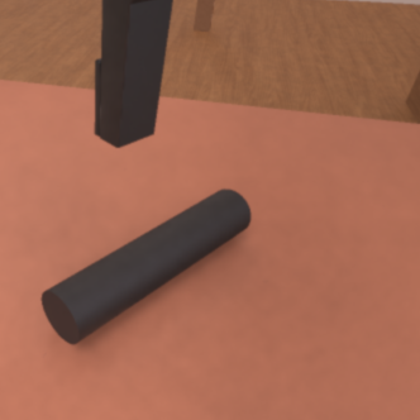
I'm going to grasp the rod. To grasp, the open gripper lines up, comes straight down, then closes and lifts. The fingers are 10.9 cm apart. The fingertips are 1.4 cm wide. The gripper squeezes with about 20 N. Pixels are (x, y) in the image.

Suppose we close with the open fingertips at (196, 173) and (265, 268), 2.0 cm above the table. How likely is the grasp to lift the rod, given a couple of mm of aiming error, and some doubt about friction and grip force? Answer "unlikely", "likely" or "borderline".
borderline
